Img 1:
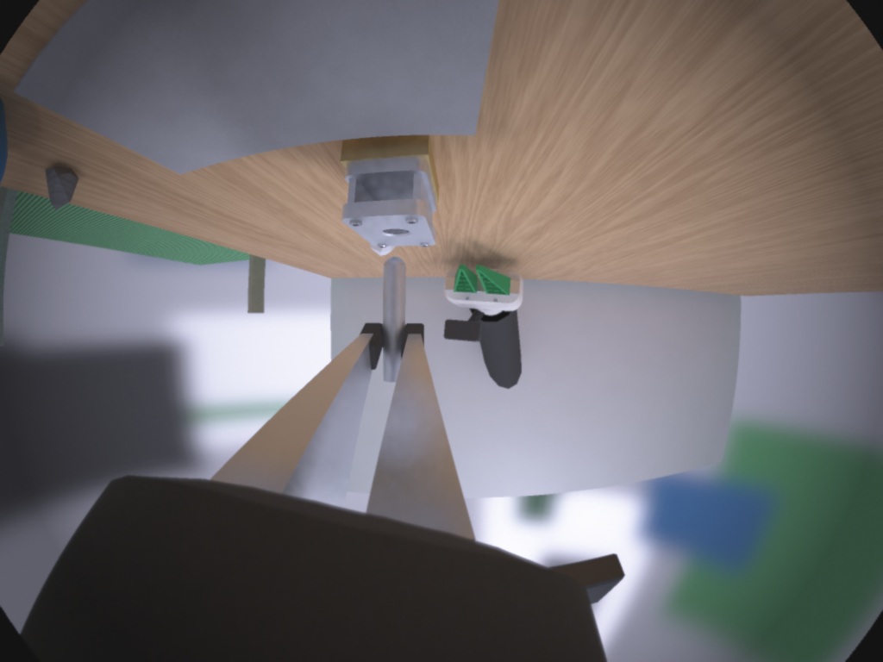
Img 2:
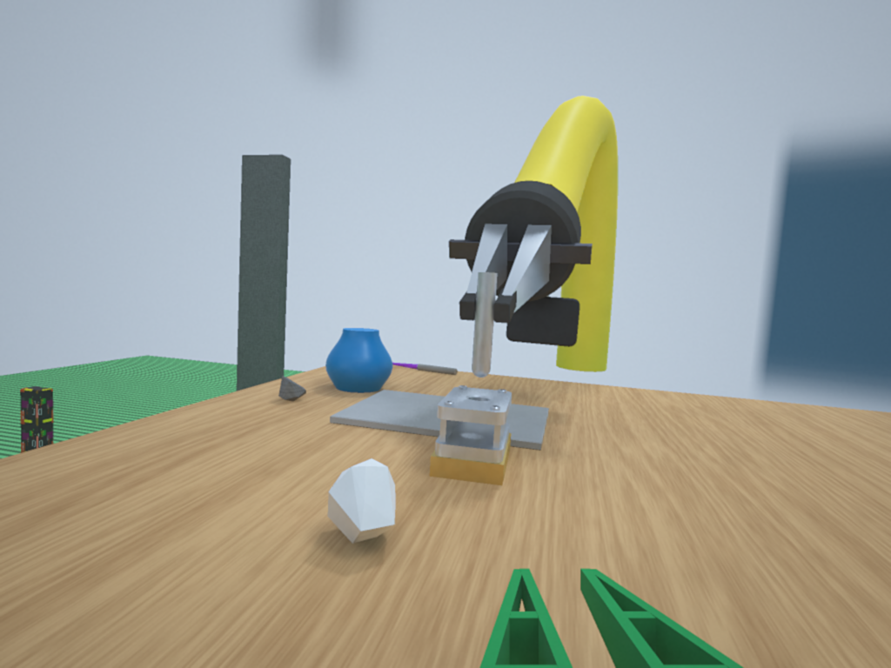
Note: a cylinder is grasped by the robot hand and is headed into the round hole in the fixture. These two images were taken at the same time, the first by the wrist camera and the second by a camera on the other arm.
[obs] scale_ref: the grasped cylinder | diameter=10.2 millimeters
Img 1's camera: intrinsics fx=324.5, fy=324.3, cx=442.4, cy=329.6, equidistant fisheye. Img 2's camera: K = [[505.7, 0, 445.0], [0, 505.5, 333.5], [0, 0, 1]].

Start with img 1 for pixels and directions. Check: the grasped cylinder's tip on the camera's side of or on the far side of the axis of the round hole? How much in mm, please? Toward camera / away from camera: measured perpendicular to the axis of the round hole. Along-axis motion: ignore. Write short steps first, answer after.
Img 1: tip at (394, 256), round hole at (395, 232)
Img 2: tip at (480, 377), round hole at (479, 397)
Let g be the gap along the axis, d the offset away from img 1's camera, and s the offset to the right in img 1
s ≈ -0.1 mm
In img 1 it looks 10.9 mm out along the axis: 0.97 g + 0.25 d = 10.9
In img 2 it looks 11.1 mm out along the axis: 0.98 g - 0.2 d - 0.06 s = 11.1
Solving: g = 11.3 mm, d = -0.2 mm
Answer: camera's side, 0.2 mm
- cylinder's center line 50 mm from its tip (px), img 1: (394, 367)
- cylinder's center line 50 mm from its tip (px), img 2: (486, 283)
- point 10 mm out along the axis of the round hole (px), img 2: (480, 379)
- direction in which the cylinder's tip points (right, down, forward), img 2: [-0.06, 0.99, 0.09]
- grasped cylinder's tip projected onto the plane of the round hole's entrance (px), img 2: (479, 397)
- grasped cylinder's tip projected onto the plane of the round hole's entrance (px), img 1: (395, 232)
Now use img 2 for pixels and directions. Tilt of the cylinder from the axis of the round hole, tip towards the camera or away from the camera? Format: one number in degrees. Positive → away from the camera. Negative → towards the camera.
0
